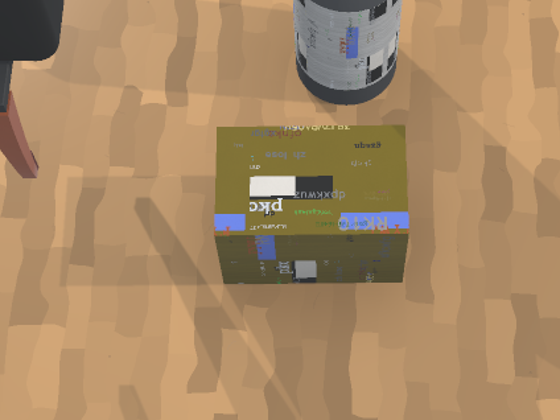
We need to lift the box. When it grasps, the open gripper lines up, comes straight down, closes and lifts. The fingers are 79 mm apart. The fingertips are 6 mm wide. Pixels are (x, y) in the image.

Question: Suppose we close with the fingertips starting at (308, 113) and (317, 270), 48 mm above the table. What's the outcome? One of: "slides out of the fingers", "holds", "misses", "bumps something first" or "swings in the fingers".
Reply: holds
